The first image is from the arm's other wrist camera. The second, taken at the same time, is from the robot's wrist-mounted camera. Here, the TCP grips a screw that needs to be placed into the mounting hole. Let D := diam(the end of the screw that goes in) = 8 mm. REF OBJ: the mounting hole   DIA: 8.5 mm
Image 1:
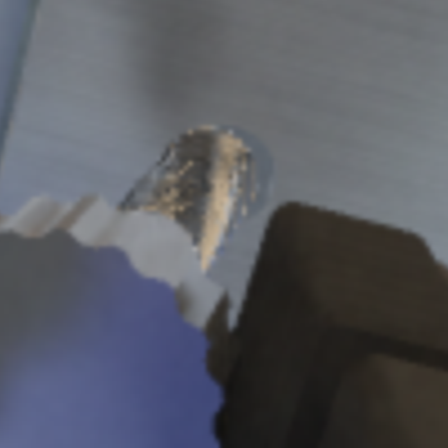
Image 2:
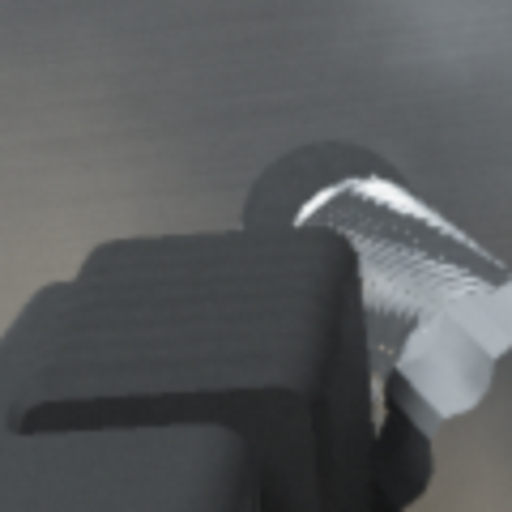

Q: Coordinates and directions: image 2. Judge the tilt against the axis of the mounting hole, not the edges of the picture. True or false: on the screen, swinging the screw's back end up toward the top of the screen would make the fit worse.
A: True
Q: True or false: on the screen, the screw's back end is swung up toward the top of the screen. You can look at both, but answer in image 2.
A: True
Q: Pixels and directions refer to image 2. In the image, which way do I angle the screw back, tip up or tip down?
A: Tip up
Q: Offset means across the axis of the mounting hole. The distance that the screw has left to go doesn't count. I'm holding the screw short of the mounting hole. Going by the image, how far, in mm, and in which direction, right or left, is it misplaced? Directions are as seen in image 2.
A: 1 mm, right
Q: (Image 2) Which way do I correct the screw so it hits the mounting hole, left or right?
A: left
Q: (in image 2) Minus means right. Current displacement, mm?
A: -1 mm
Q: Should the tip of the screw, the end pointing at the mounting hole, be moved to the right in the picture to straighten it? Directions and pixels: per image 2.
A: Yes
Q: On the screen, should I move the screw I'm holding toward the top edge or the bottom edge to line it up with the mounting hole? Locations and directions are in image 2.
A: top
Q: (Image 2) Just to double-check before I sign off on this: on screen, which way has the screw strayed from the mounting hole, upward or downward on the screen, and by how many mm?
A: Downward, 1 mm
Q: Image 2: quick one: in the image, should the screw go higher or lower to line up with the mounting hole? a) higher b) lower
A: a
